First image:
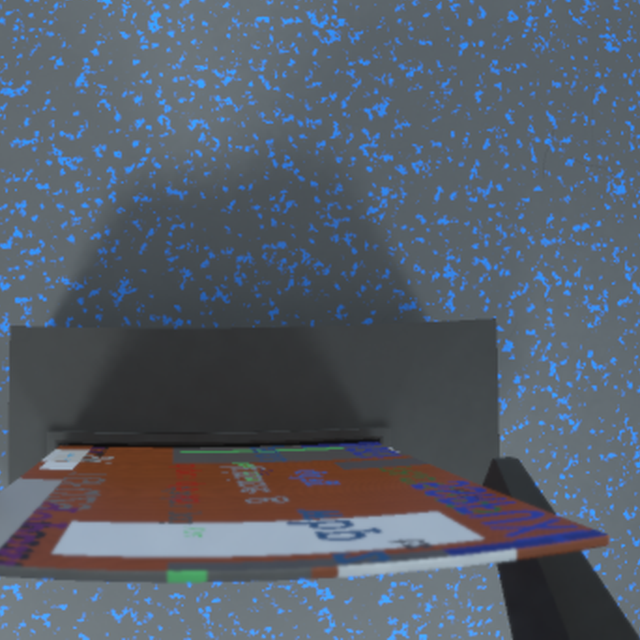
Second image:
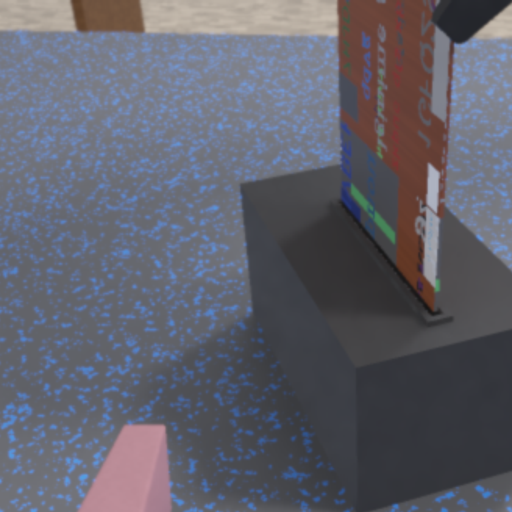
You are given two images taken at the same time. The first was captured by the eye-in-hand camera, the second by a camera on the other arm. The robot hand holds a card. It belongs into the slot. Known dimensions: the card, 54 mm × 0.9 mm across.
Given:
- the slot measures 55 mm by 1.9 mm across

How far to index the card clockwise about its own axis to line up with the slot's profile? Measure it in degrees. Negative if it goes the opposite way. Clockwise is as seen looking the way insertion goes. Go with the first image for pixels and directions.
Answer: 0

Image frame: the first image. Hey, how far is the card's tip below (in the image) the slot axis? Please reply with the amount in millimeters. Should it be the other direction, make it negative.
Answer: 0.0
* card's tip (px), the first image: [220, 449]
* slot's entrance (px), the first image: [220, 449]
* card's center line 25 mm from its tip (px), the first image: [228, 469]
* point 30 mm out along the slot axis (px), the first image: [231, 473]
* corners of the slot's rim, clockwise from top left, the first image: [60, 442], [377, 438], [377, 449], [60, 453]
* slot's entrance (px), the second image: [384, 250]
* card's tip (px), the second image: [384, 249]
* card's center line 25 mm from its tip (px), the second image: [386, 146]
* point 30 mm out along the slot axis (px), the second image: [385, 123]
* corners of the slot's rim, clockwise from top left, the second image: [339, 200], [346, 199], [440, 311], [431, 313]
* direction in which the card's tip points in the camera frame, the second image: [0.06, 0.78, 0.62]
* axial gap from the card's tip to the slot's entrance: 0.2 mm
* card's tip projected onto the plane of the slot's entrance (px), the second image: [384, 250]
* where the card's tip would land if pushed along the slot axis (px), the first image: [220, 449]
